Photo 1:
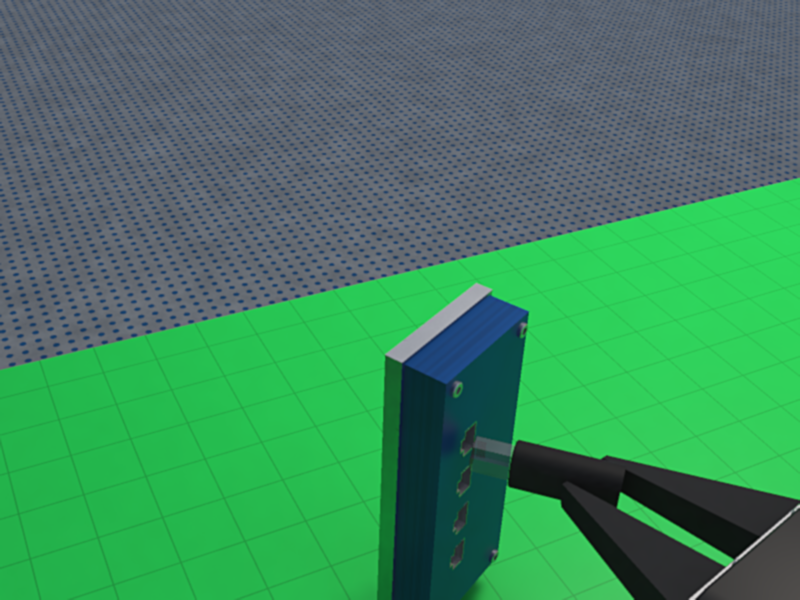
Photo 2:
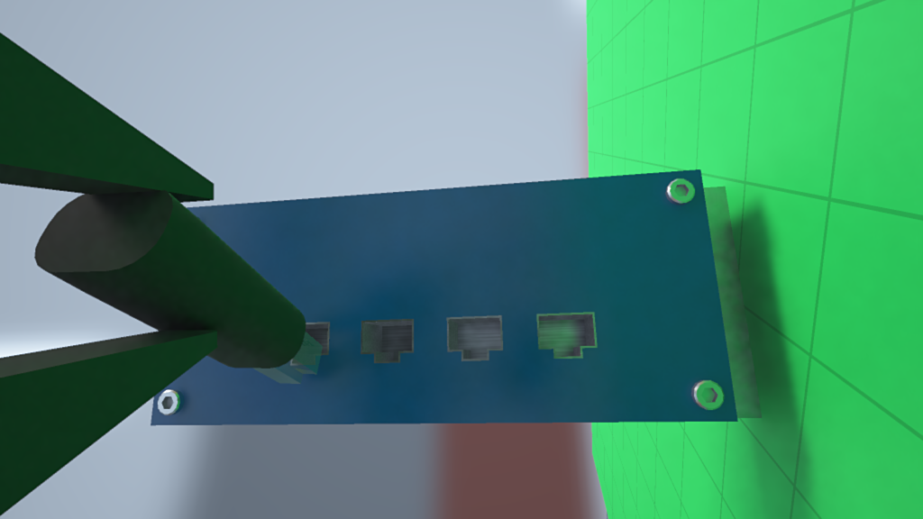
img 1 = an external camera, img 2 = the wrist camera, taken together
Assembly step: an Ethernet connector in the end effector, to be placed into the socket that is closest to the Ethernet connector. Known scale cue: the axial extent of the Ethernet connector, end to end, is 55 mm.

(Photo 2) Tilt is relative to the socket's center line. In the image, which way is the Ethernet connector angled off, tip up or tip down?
Tip down
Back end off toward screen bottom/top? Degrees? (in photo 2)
Toward screen top, 18°
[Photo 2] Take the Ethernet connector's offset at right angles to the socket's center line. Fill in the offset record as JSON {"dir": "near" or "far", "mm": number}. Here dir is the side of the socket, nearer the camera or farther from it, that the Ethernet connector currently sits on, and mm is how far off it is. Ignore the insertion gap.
{"dir": "near", "mm": 1}
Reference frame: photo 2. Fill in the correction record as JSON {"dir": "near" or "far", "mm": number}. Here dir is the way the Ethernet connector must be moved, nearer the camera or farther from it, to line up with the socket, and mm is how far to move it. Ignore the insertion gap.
{"dir": "far", "mm": 1}
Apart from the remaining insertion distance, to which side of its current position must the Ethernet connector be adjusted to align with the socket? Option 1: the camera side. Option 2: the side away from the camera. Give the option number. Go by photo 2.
2
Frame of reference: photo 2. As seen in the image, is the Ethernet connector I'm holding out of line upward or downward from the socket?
downward
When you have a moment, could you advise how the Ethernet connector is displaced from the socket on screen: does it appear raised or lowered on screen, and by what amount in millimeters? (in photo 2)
Lowered, 5 mm
